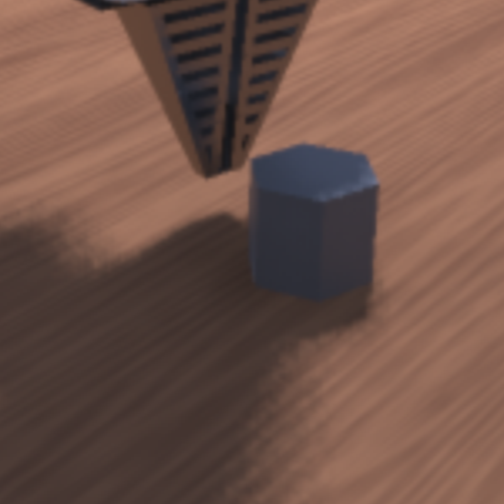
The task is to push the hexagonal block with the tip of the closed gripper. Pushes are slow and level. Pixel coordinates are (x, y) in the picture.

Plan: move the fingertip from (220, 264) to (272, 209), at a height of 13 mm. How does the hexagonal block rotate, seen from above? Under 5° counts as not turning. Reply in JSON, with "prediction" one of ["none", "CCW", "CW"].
{"prediction": "CW"}
